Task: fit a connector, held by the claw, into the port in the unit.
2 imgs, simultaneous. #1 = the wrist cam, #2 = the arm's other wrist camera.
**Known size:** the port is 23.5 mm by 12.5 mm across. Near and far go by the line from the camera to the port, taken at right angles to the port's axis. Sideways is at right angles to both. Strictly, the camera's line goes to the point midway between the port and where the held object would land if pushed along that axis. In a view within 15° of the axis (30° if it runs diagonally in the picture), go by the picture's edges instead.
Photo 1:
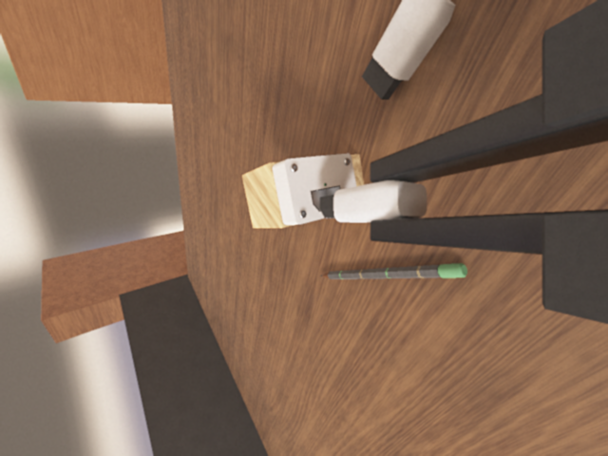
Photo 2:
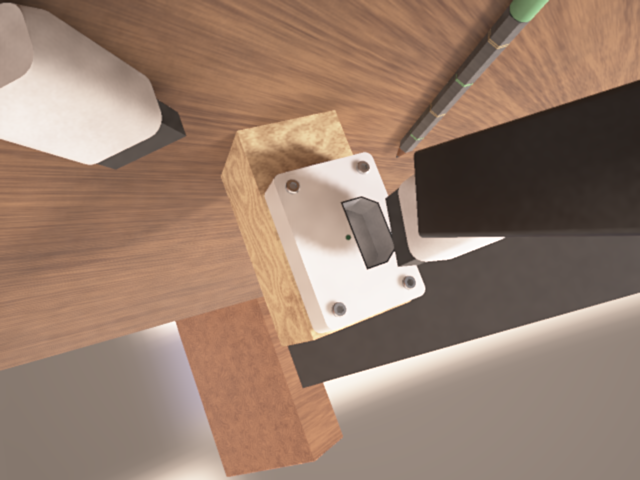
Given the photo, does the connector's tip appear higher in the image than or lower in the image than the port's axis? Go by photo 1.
lower
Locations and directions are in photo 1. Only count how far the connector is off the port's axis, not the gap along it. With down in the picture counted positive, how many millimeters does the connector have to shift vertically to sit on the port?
-6.5 mm
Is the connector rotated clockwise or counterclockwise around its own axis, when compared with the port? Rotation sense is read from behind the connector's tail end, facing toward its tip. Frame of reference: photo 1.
clockwise
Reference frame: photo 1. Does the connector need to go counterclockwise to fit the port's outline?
Yes
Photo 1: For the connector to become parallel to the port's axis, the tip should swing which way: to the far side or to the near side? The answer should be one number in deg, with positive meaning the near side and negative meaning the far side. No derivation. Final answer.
0
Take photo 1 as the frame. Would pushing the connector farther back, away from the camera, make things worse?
No
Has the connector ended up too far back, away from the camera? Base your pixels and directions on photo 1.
No
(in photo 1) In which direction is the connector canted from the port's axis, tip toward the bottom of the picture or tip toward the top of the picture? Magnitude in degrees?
0°
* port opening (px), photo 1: [327, 198]
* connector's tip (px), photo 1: [334, 208]
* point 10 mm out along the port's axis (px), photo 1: [337, 197]
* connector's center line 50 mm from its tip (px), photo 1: [409, 200]
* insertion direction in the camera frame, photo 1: [-0.56, 0.01, 0.83]
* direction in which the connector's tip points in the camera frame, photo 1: [-0.56, 0.01, 0.83]
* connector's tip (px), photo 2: [407, 231]
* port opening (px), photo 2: [370, 230]
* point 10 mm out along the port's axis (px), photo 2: [383, 222]
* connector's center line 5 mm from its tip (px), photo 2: [414, 227]
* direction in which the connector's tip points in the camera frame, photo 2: [-0.30, 0.25, 0.92]
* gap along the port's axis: 11.7 mm
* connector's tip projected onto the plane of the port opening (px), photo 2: [391, 240]
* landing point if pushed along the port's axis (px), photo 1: [322, 209]
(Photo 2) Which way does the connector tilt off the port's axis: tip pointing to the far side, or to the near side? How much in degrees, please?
0°
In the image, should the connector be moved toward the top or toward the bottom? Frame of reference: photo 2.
Top
